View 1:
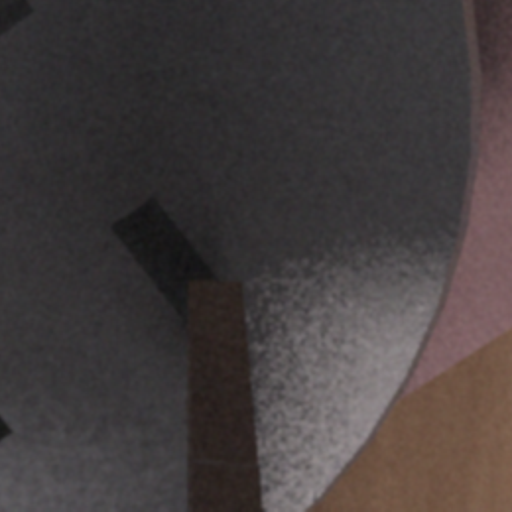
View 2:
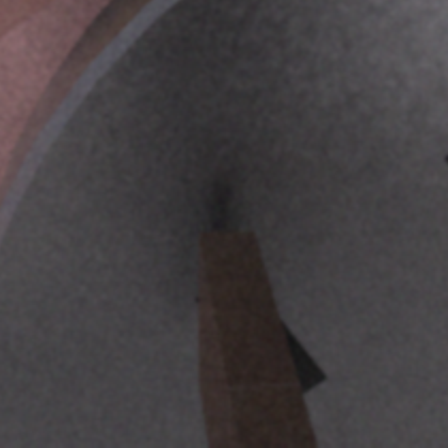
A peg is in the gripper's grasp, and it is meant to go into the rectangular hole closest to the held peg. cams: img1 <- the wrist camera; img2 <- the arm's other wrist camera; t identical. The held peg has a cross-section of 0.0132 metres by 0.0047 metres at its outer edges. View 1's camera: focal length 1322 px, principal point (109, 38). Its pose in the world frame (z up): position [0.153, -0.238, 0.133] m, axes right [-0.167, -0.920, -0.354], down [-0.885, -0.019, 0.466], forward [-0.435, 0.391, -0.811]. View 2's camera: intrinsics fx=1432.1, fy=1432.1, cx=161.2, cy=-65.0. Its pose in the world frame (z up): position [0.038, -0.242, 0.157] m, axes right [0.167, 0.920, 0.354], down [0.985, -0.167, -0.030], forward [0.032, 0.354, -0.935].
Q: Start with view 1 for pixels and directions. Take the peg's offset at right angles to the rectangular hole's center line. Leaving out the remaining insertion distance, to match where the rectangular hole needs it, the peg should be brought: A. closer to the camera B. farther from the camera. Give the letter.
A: A
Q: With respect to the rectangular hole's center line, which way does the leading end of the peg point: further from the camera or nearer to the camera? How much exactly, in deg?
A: nearer, 4 deg
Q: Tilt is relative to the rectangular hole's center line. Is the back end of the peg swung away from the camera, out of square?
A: Yes
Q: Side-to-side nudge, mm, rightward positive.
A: -3 mm
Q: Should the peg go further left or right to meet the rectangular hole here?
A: left
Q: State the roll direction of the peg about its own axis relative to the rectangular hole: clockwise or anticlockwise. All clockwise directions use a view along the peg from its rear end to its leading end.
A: clockwise
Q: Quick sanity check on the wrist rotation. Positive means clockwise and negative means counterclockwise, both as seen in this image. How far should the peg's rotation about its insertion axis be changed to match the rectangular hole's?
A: -36°
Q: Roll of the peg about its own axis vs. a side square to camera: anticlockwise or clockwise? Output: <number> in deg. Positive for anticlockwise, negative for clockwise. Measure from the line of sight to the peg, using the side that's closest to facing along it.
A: -4
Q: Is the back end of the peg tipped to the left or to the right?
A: left
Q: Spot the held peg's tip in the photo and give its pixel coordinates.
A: (213, 344)
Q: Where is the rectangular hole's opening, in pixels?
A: (174, 266)
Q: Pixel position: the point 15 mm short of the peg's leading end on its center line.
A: (218, 442)
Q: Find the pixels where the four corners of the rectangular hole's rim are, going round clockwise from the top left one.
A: (109, 226), (153, 196), (238, 305), (194, 334)
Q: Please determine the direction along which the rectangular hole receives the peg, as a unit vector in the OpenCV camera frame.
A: [0.00, -0.24, 0.97]
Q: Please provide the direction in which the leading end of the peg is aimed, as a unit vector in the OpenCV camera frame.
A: [0.05, -0.31, 0.95]
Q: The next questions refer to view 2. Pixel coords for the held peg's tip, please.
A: (225, 303)
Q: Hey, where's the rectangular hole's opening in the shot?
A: (261, 338)
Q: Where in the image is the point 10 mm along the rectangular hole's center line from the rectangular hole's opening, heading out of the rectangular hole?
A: (270, 402)
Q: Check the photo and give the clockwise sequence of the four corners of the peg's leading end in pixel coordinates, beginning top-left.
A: (198, 230), (254, 229), (252, 375), (197, 376)
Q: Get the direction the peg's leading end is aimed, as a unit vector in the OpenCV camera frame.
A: [-0.05, -0.18, 0.98]
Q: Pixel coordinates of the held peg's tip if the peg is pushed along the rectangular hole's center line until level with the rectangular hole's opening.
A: (223, 279)
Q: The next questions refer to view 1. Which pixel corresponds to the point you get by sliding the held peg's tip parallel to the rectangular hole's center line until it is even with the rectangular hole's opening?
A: (210, 323)
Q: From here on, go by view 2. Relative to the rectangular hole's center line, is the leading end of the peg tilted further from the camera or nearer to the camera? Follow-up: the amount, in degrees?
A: further, 4 deg
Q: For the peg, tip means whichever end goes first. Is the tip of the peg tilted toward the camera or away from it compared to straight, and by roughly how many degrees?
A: Away from the camera, 4°
